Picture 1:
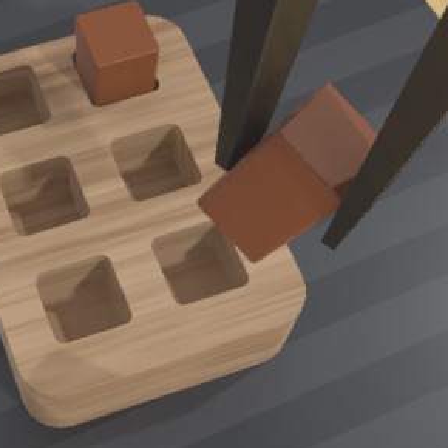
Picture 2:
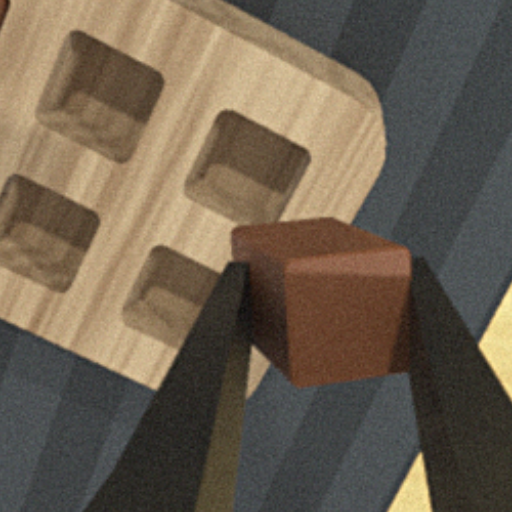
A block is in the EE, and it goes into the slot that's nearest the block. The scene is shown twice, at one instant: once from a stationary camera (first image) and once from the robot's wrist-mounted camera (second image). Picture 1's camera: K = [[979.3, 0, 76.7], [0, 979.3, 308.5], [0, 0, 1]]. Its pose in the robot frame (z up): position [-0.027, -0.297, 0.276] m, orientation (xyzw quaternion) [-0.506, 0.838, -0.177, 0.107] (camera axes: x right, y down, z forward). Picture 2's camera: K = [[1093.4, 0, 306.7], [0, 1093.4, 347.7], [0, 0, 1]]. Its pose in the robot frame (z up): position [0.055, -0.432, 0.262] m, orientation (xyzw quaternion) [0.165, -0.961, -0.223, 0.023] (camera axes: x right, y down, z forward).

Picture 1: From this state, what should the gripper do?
Tilt the block's rear end 22° left, pivoting on its tip. Roll it 29° clockwise, as seen from its rear end. Move the block 0.0067 m left and 0.0073 m to the far side. Then push it straight in.
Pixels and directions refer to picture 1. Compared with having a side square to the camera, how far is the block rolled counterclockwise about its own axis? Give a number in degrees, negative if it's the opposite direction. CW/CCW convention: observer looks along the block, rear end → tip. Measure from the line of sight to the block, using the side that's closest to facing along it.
+7
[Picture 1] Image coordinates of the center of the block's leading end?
[247, 209]
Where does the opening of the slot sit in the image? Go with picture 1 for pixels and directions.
[199, 261]
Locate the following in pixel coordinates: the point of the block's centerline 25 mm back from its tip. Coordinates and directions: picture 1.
[321, 153]
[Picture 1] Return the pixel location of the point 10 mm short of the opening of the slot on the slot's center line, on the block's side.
[204, 241]
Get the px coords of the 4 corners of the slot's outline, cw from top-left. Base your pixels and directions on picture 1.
[148, 239], [221, 216], [252, 283], [177, 307]
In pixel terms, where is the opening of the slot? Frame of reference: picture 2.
[246, 173]
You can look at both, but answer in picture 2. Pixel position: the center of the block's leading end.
[286, 275]
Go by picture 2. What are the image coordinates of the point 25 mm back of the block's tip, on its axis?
[340, 310]
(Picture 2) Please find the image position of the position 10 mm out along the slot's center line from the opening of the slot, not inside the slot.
[241, 190]
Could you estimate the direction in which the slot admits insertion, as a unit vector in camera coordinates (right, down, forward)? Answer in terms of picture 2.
[0.03, -0.44, 0.90]
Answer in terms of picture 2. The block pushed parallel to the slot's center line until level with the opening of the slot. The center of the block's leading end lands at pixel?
[296, 193]
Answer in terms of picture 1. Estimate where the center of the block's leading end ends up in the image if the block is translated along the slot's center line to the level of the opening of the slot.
[219, 295]
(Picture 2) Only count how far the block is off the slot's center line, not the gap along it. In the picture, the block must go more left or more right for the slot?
More left
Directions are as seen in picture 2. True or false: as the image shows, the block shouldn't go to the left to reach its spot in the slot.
False
